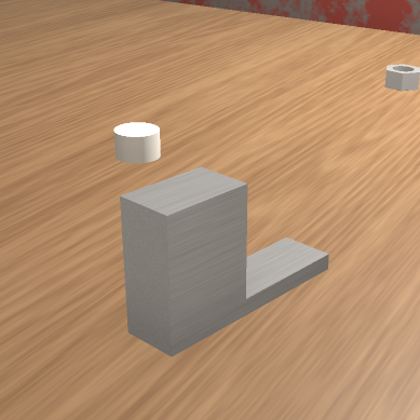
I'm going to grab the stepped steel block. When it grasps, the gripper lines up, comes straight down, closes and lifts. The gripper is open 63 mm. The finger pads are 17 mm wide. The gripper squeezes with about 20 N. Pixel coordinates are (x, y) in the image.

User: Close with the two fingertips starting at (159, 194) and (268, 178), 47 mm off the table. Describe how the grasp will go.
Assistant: The fingers miss it, and close on air.
